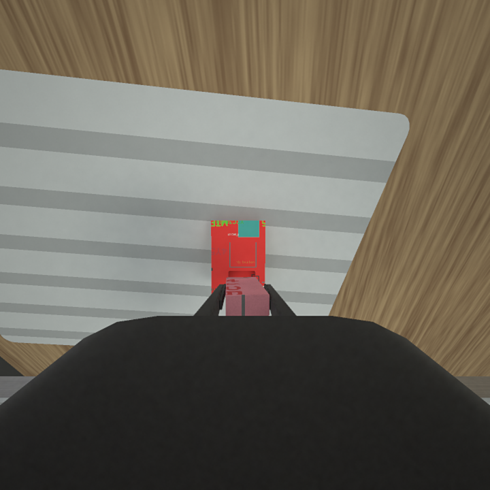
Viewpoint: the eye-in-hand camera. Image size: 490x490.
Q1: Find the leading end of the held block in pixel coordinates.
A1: [241, 284]
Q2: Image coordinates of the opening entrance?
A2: [241, 278]
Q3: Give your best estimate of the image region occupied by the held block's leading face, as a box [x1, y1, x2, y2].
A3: [226, 276, 256, 292]
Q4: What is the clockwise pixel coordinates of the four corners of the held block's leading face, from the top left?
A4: [226, 277], [256, 276], [256, 292], [226, 292]
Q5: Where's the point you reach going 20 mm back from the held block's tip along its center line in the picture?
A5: [243, 292]
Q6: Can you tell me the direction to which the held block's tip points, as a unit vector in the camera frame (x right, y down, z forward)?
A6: [-0.09, -0.02, 1.00]
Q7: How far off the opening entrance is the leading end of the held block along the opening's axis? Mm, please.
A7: Can't tell exactly when looking along the axis: about 12 to 28 mm. A side view would settle it.
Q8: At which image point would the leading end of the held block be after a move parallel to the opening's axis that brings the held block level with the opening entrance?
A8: [241, 278]
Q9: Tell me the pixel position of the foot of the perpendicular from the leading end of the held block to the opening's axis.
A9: [241, 284]
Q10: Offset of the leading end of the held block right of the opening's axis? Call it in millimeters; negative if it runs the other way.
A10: 0.0
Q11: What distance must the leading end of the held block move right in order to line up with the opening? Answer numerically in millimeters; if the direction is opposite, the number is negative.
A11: 0.0
